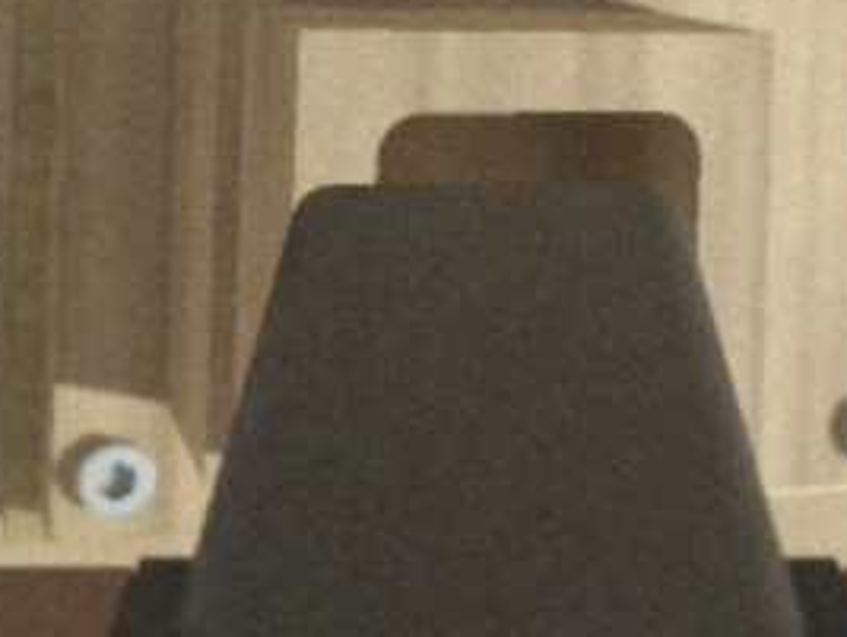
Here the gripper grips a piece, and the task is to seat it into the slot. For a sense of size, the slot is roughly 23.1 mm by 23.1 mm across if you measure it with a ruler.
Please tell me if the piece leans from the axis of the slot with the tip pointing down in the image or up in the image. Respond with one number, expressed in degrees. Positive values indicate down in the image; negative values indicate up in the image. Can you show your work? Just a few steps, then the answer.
Tip at (488, 362)
20 mm back along its center line: (488, 548)
If it were straight, that would be at (615, 472)
The difference has a component of 72.0 px down in the image
At about 21.52 px/mm, that's 72.0 / 21.52 = 3.3 mm
Its tail end leans asin(3.3 / 20) = 9° that way, so its tip points up in the image
Answer: -9
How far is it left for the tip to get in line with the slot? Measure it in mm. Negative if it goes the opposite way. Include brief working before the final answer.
Tip at (488, 362), slot at (538, 282)
Gap along the axis ≈ 18.6 mm
Pushed straight in, it lands at (405, 290)
Its miss has a component of 133.7 px left
Scale that way ≈ 14.43 px/mm
Offset = 133.7 / 14.43 = 9.3 mm
Answer: -9.3
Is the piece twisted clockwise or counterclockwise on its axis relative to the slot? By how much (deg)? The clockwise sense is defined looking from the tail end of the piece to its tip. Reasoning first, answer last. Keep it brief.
Across its tip, its midline runs from (311, 362) to (665, 362)
Matched to the slot, that would run from (311, 352) to (664, 372)
So it's rolled about 3° counterclockwise
Answer: 3 degrees counterclockwise
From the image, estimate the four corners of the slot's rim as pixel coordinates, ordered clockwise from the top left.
(377, 112), (702, 110), (691, 443), (365, 463)
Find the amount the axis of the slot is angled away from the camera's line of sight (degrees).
22
